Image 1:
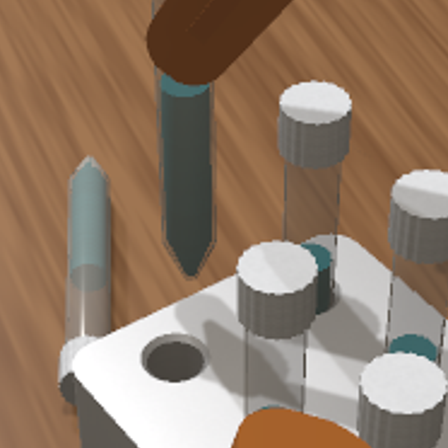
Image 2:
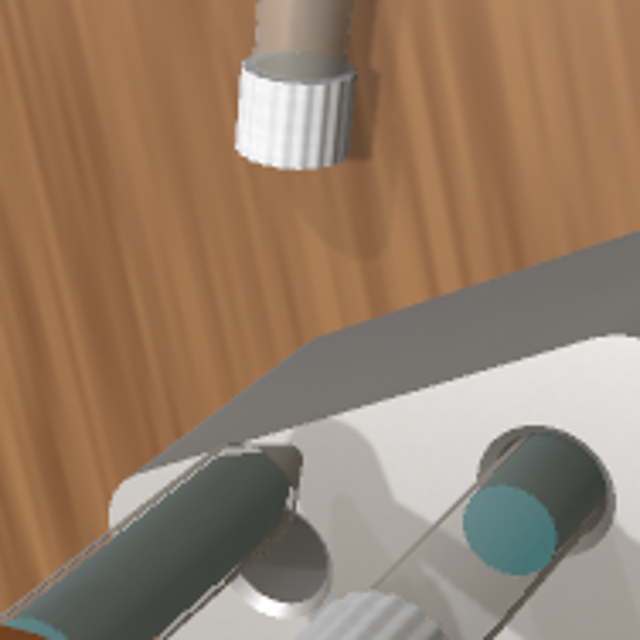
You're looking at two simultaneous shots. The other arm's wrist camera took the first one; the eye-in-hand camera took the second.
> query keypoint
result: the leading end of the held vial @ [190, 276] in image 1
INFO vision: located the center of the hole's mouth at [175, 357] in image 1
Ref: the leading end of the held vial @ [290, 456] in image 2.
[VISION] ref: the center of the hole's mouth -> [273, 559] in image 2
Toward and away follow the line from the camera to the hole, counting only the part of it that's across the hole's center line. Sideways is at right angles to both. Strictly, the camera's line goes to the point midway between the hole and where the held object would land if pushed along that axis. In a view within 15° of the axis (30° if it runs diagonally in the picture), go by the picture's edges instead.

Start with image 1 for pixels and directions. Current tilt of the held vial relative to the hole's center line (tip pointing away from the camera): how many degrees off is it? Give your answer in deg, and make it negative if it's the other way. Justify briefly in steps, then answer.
If it were straight, the held vial would be seen about 49° from end-on
It's seen about 48° from end-on
Its rear end leans 49 - 48 = 1° toward the camera, so its tip points away from the camera
Final answer: +1

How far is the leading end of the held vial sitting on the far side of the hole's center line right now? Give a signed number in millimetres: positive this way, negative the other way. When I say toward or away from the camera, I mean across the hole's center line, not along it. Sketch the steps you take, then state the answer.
Image 1: tip at [190, 276], hole at [175, 357]
Image 2: tip at [290, 456], hole at [273, 559]
Let g be the gap along the axis, d the offset away from image 1's camera, and s the offset to the right in image 1
s ≈ 3.0 mm
In image 1 it looks 13.4 mm out along the axis: 0.72 g + 0.7 d - 0.01 s = 13.4
In image 2 it looks -6.8 mm out along the axis: 0.62 g - 0.65 d - 0.45 s = -6.8
Solving: g = 5.4 mm, d = 13.6 mm
Final answer: +13.6
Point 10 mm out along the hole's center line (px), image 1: [173, 312]
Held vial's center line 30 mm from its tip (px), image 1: [186, 129]
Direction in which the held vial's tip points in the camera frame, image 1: [0.02, 0.68, 0.73]
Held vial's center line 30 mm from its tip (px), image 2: [102, 613]
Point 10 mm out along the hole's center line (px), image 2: [219, 608]
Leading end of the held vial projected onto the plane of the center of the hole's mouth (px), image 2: [319, 432]
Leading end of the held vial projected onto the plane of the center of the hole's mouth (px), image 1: [191, 300]
